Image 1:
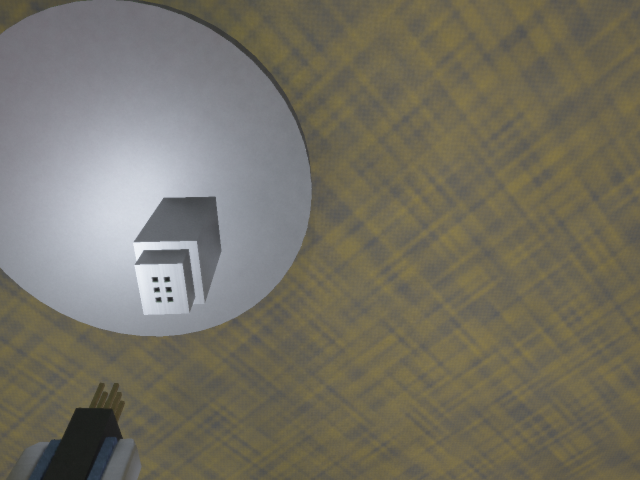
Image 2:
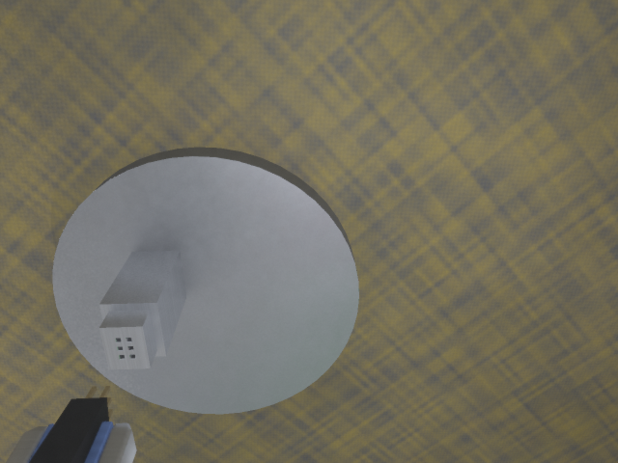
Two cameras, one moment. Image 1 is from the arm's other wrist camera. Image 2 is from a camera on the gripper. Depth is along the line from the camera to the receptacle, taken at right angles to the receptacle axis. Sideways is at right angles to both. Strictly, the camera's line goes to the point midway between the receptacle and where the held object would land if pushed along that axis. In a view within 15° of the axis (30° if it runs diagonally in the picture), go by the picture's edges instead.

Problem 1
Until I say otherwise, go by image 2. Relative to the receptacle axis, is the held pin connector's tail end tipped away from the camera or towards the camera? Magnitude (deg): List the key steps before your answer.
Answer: If it were straight, the held pin connector would be seen about 47° from end-on
It's seen about 36° from end-on
Its tail end leans 47 - 36 = 11° towards the camera, so its tip points away from the camera
Answer: 11 deg towards
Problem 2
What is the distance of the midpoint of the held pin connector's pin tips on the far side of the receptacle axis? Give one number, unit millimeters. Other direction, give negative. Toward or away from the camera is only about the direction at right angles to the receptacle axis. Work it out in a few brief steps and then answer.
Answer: Image 2: tip at (102, 399), receptacle at (125, 348)
Image 1: tip at (112, 393), receptacle at (162, 289)
Let g be the gap along the axis, d the offset away from image 2's camera, and s the offset to the right in image 2
s ≈ 0.2 mm
In image 2 it looks 10.1 mm out along the axis: 0.66 g + 0.75 d = 10.1
In image 1 it looks 20.4 mm out along the axis: 0.56 g - 0.83 d = 20.4
Solving: g = 24.5 mm, d = -8.1 mm
Answer: -8.1
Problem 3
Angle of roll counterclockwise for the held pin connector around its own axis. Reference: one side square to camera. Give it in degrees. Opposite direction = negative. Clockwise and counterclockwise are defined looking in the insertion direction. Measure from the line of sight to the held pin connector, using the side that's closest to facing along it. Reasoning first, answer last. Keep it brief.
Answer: Across its tip, its midline runs from (93, 399) to (111, 399)
Square to the camera, that would run from (94, 395) to (110, 403)
So it's rolled about 30° counterclockwise
Answer: 30
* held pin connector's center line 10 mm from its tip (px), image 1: (92, 443)
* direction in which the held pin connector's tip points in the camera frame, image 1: [0.01, -0.60, 0.80]
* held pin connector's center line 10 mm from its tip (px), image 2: (84, 432)
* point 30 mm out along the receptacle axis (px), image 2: (77, 450)
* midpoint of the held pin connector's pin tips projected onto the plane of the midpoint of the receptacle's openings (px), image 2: (138, 324)
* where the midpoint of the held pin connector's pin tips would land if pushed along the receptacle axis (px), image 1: (148, 317)
